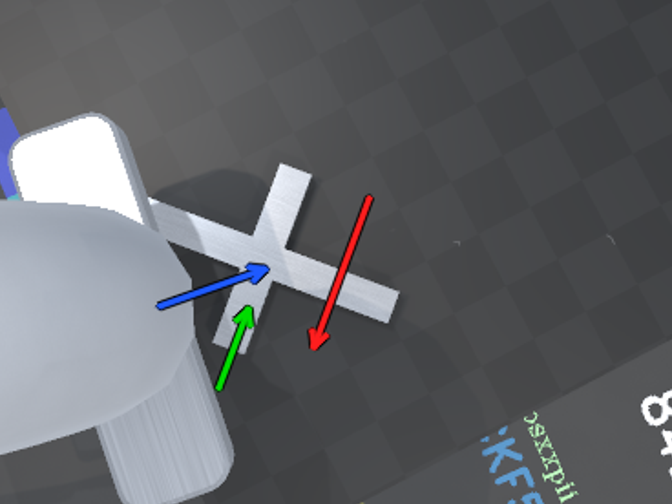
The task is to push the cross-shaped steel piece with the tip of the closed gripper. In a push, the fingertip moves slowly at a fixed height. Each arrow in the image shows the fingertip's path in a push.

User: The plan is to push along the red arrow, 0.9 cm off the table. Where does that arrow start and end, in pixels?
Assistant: From (369, 198) to (314, 346)

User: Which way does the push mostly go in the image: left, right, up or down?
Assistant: down

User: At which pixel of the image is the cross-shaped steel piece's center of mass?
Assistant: (262, 258)

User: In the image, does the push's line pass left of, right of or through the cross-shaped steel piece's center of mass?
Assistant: Right of it

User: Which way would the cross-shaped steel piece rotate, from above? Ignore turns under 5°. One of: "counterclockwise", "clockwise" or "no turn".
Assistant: clockwise
